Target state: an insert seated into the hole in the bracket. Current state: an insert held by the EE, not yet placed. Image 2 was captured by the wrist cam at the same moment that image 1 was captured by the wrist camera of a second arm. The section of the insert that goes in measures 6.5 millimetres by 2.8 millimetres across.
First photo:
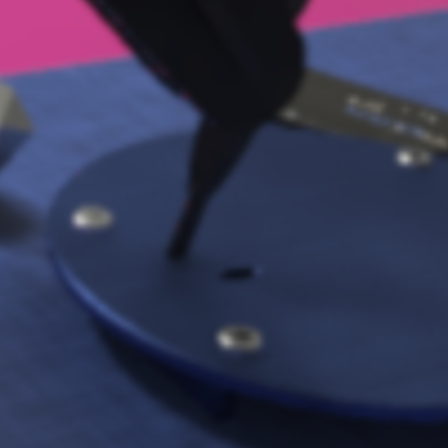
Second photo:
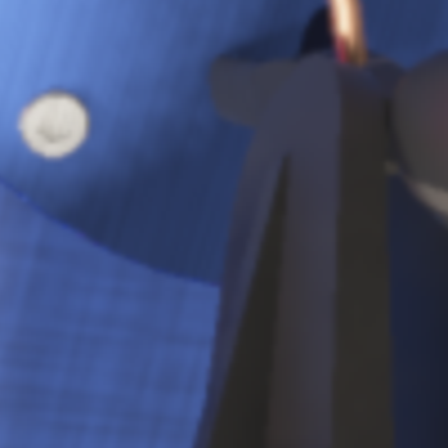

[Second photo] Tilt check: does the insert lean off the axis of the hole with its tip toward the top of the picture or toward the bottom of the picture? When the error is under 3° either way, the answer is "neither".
Down
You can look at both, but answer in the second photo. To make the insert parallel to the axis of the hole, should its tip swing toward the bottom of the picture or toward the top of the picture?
Up
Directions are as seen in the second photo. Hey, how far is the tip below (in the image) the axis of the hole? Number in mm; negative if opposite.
3.7
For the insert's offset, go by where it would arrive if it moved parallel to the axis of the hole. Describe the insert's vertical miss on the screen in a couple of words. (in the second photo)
Too far down
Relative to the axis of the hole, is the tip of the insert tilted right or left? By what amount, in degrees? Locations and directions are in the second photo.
Left, 10°
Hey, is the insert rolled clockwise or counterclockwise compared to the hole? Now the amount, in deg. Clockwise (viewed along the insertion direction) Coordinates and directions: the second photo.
Counterclockwise, 23°
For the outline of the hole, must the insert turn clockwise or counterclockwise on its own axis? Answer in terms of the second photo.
Clockwise
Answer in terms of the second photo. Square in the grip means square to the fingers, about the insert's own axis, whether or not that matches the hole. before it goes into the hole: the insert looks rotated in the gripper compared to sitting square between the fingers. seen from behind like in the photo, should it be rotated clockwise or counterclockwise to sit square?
clockwise
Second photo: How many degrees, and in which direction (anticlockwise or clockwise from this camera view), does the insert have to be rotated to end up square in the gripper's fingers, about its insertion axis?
28°, clockwise
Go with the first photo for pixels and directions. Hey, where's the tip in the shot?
[175, 253]
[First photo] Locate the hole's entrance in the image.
[238, 273]
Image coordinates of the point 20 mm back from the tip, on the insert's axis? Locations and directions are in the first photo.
[219, 146]
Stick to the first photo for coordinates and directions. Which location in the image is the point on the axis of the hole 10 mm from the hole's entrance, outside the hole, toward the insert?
[246, 217]
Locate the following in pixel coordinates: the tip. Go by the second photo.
[222, 87]
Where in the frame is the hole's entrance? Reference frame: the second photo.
[319, 40]
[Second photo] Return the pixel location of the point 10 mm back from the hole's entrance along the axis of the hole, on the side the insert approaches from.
[347, 65]
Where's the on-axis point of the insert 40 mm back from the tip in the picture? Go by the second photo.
[418, 131]
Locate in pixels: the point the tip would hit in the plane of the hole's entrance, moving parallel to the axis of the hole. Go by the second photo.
[221, 85]
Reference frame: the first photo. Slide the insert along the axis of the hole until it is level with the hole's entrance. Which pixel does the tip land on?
[175, 257]
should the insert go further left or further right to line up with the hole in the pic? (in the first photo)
further right
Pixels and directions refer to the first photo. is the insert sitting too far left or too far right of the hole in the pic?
too far left
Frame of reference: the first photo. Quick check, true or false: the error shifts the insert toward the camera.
False
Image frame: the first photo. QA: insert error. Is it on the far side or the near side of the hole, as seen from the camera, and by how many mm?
Far side, 2.4 mm
